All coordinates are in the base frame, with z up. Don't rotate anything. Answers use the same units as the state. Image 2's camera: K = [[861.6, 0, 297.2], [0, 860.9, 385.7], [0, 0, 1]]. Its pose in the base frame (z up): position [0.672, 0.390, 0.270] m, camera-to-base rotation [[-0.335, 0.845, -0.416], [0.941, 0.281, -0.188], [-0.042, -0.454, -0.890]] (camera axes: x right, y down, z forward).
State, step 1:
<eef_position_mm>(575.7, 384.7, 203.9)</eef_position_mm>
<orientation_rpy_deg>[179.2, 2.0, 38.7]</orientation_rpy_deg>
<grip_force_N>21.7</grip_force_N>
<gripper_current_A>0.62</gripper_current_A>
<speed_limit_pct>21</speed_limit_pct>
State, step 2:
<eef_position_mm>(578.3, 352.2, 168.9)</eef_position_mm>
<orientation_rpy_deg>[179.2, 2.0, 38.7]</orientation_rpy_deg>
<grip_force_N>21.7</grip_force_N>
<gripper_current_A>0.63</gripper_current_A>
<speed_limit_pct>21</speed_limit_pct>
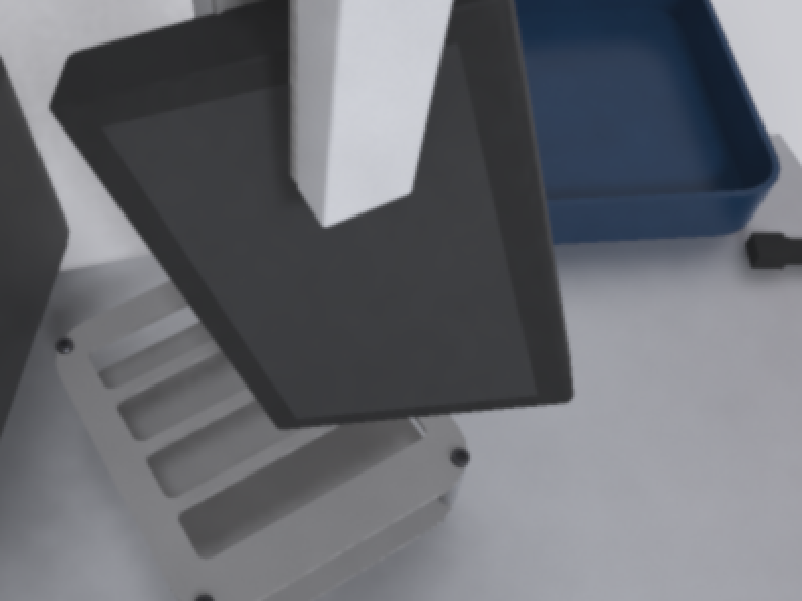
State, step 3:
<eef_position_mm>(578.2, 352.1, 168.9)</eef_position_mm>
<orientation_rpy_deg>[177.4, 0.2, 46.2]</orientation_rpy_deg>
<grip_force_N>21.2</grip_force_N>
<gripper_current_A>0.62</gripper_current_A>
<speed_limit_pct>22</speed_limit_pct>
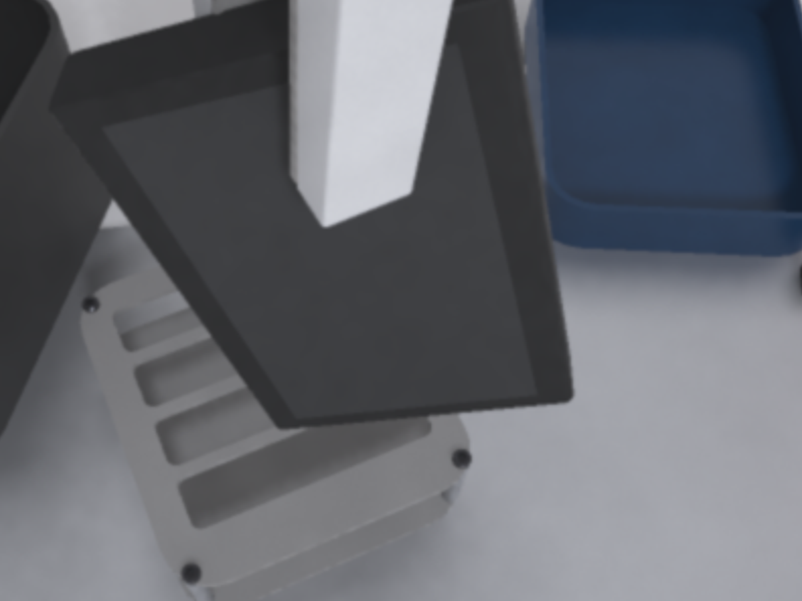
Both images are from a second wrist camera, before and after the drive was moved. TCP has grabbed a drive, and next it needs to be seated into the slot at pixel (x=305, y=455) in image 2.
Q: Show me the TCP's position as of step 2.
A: (578.3, 352.2, 168.9)
